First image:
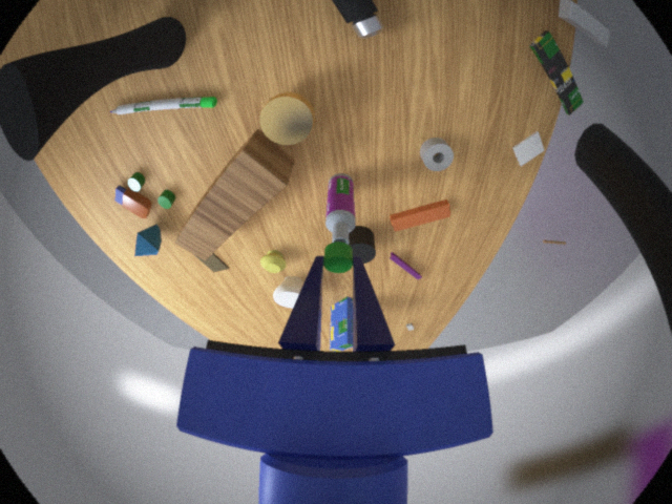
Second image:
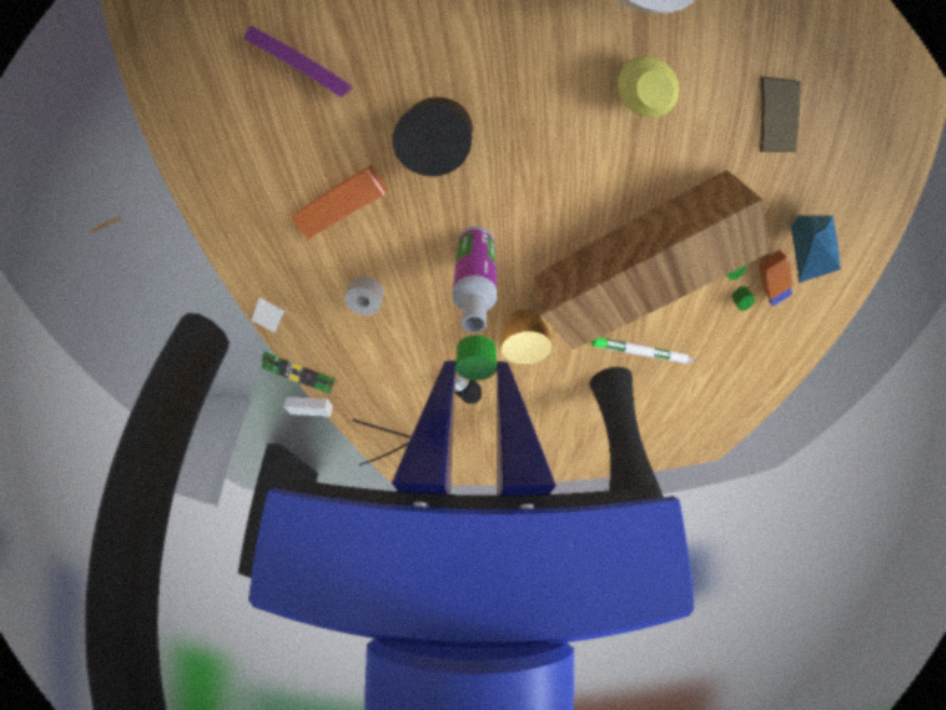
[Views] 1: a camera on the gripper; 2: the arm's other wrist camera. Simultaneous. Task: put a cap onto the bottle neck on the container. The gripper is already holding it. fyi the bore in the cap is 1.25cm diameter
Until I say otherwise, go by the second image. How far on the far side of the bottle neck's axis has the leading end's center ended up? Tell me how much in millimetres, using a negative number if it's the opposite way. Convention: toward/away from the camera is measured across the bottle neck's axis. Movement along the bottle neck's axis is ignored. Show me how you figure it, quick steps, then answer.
The second image: leading end at (476, 348), bottle neck at (473, 324)
The first image: leading end at (338, 250), bottle neck at (340, 243)
Let g be the gap along the axis, d the offset away from the second image's camera, and s the offset to the right in the second image
s ≈ 1.3 mm
In the second image it looks 10.7 mm out along the axis: 0.72 g + 0.69 d = 10.7
In the first image it looks 4.9 mm out along the axis: 0.76 g - 0.65 d - 0.01 s = 4.9
Solving: g = 10.4 mm, d = 4.6 mm
Answer: 4.6
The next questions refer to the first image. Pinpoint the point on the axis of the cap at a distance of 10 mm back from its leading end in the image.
(338, 263)
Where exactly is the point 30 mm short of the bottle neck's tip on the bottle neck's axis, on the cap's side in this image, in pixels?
(340, 280)
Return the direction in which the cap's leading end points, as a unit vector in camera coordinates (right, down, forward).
[0.02, -0.78, 0.62]
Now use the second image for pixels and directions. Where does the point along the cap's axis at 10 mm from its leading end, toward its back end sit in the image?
(476, 366)
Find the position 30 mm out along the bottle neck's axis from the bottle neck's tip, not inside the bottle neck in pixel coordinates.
(472, 378)
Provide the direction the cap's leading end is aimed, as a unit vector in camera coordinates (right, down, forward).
[0.02, -0.78, 0.62]
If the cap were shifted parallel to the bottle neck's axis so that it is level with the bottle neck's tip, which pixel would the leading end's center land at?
(476, 331)
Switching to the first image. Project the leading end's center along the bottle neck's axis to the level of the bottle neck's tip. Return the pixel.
(338, 238)
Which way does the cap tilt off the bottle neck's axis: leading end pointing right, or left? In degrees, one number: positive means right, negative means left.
0
